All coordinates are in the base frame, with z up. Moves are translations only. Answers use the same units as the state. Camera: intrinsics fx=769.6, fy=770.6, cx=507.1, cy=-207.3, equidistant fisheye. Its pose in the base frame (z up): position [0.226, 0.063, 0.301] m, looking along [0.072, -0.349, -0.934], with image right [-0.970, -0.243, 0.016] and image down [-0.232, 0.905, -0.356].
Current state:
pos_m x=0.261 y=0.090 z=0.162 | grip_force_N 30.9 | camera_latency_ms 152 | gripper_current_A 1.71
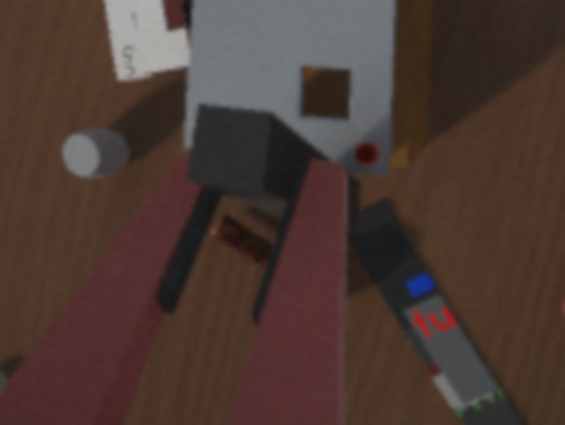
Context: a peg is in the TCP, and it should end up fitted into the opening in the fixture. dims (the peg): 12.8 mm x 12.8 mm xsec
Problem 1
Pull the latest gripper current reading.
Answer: 1.71 A
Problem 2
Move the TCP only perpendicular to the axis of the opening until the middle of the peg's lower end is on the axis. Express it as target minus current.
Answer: x=0.010 y=-0.027 z=0.000
